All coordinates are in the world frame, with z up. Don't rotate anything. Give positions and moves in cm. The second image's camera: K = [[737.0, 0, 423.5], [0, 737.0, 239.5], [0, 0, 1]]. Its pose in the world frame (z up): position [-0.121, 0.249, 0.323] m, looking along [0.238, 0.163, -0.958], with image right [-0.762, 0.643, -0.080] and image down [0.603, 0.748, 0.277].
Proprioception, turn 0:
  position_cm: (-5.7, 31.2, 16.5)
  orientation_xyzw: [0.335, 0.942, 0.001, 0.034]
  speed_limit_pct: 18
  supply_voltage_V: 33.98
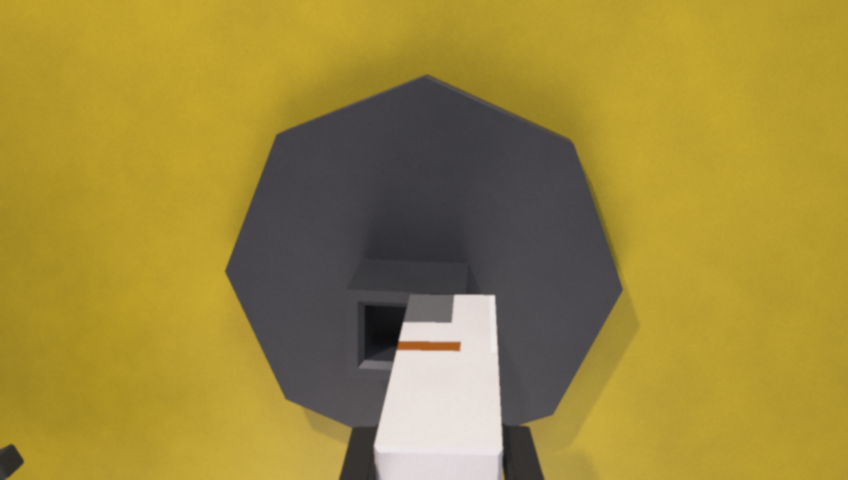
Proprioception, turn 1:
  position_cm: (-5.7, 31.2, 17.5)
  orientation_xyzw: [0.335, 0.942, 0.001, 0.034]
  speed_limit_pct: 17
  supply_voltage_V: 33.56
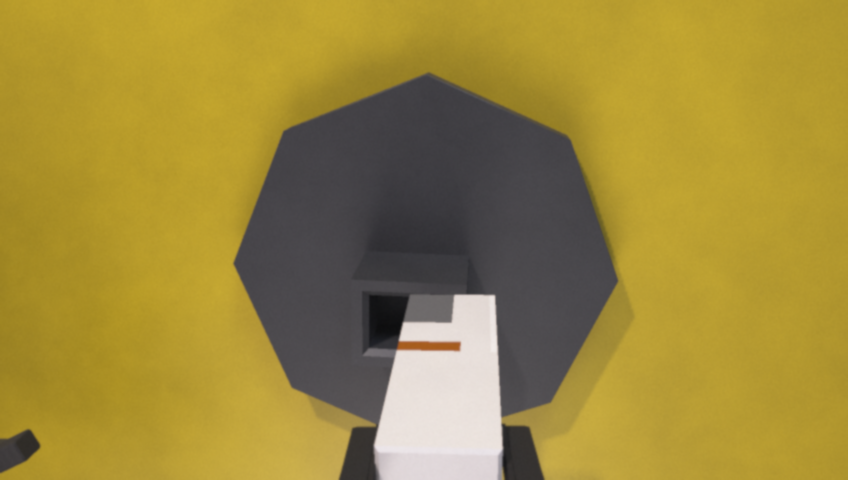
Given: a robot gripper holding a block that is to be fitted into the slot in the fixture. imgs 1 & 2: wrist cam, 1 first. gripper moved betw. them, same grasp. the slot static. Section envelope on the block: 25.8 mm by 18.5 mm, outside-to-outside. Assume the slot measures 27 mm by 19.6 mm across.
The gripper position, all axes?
(-5.7, 31.2, 17.5)
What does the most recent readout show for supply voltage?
33.56 V
